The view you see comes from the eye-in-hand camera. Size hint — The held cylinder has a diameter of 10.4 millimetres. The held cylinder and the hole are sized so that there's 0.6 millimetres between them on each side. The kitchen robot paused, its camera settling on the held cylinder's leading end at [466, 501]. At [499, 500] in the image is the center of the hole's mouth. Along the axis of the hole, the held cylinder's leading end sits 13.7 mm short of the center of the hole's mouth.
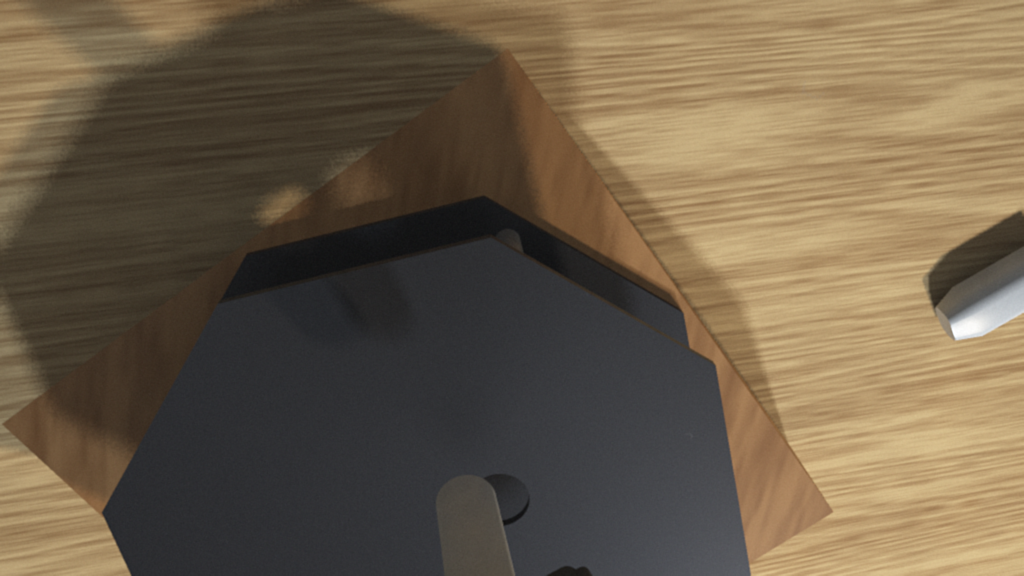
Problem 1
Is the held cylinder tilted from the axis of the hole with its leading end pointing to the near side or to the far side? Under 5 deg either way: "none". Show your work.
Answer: Leading end at [466, 501]
10 mm back along its center line: [472, 534]
If it were straight, that would be at [467, 536]
The difference has a component of 2.1 px to the near side
At about 5.17 px/mm, that's 2.1 / 5.17 = 0.4 mm
Its back end leans asin(0.4 / 10) = 2° that way, so its leading end points to the far side
Answer: none
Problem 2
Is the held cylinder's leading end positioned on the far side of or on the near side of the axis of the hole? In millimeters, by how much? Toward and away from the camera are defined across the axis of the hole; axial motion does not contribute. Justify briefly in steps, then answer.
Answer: Leading end at [466, 501], hole at [499, 500]
Gap along the axis ≈ 13.7 mm
Pushed straight in, it lands at [464, 459]
Its miss has a component of 43.2 px to the near side
Scale that way ≈ 4.59 px/mm
Offset = 43.2 / 4.59 = 9.4 mm
Answer: 9.4 mm to the near side
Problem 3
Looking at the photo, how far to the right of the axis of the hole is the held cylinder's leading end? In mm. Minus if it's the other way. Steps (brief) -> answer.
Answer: Leading end at [466, 501], hole at [499, 500]
Gap along the axis ≈ 13.7 mm
Pushed straight in, it lands at [464, 459]
Its miss has a component of 31.7 px left
Scale that way ≈ 5.34 px/mm
Offset = 31.7 / 5.34 = 5.9 mm
Answer: -5.9
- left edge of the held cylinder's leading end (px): [436, 505]
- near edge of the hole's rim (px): [497, 473]
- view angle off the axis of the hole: 34 deg
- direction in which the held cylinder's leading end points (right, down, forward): [-0.14, -0.32, 0.94]
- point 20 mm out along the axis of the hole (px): [505, 567]
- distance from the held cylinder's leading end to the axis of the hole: 11.1 mm
